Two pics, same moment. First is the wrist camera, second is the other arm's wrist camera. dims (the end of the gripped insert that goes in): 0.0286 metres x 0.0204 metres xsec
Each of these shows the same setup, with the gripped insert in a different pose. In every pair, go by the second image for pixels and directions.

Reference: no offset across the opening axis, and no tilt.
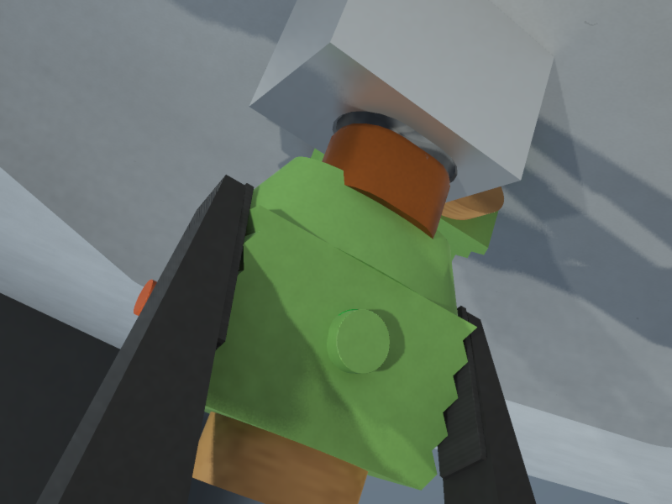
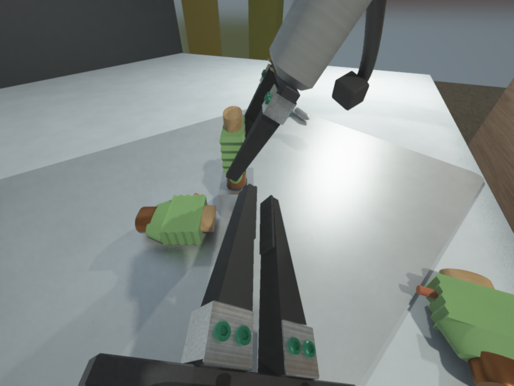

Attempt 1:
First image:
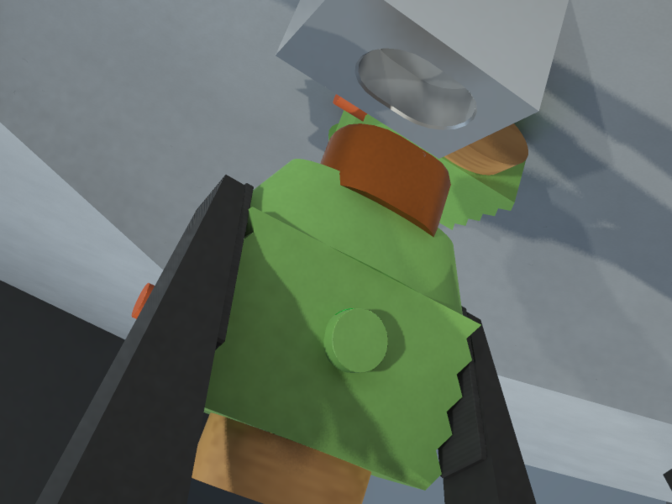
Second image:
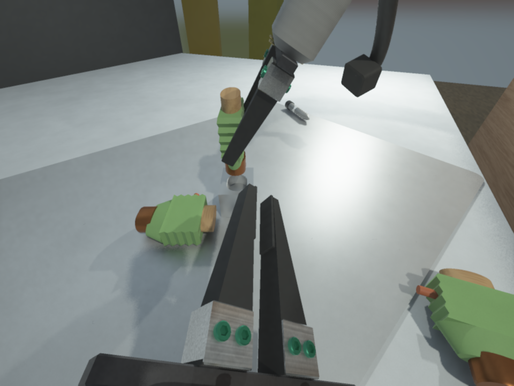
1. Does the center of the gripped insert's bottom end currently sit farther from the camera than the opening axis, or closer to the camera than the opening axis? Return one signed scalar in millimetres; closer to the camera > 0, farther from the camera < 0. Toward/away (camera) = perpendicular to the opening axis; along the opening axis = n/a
0.0

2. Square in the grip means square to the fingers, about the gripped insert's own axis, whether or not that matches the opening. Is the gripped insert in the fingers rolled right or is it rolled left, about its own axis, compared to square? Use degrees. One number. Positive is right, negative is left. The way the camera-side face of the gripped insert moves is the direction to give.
4

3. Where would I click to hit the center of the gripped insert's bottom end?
(236, 168)

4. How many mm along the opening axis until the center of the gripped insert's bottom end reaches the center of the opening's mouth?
18.1 mm

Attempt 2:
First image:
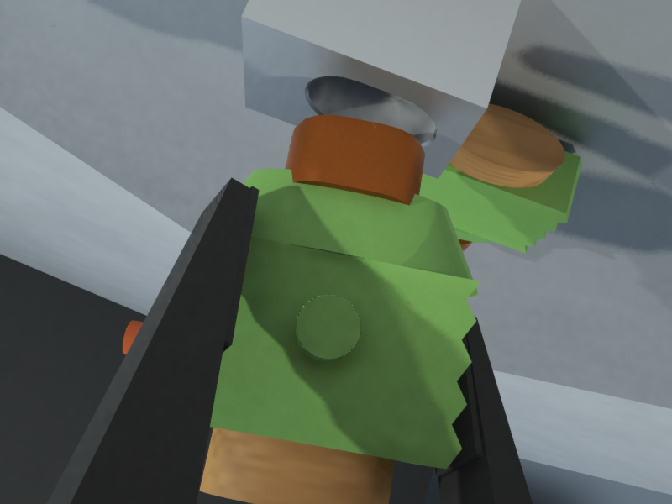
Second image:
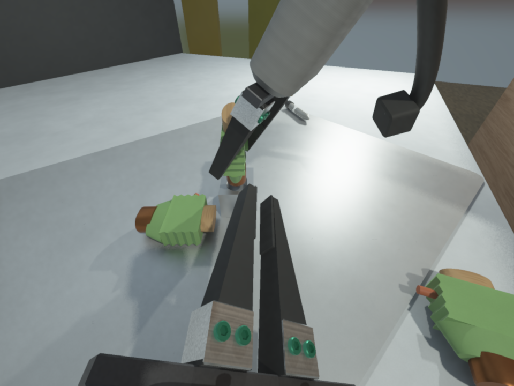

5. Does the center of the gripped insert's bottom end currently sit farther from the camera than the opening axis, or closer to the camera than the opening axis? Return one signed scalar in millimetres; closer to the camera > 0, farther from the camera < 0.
-0.1

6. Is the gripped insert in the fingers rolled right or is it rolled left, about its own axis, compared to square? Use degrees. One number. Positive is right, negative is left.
27

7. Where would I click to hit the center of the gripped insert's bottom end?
(236, 177)

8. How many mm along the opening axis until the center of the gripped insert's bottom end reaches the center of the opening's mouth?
7.0 mm

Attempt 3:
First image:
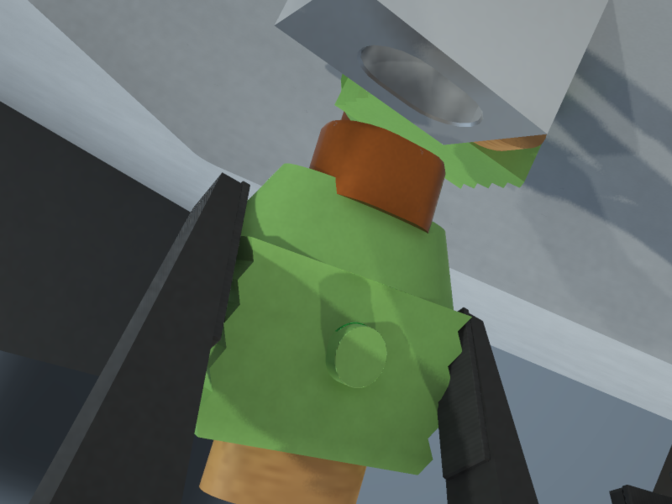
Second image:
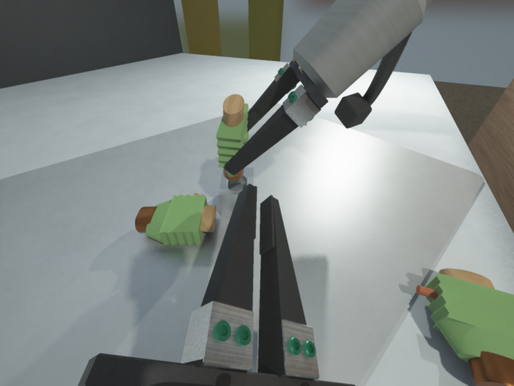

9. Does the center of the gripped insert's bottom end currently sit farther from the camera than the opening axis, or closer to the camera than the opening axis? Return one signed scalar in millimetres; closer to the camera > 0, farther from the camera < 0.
-0.3

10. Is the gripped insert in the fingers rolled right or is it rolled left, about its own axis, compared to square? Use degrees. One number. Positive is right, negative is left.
-5

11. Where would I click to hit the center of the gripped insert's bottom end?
(234, 171)

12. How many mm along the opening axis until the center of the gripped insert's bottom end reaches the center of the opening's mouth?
13.8 mm

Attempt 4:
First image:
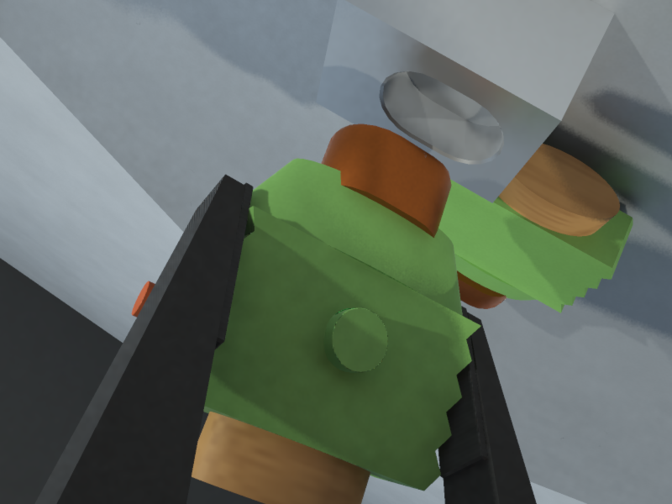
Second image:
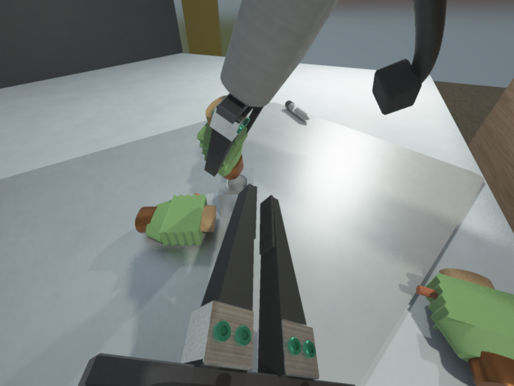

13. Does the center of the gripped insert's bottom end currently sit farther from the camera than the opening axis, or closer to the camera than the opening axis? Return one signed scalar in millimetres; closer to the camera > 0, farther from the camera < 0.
-4.8

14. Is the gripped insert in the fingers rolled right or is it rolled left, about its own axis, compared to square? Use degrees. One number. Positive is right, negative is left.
4

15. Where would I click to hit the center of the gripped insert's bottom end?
(232, 170)

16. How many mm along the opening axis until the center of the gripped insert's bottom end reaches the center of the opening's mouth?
12.4 mm
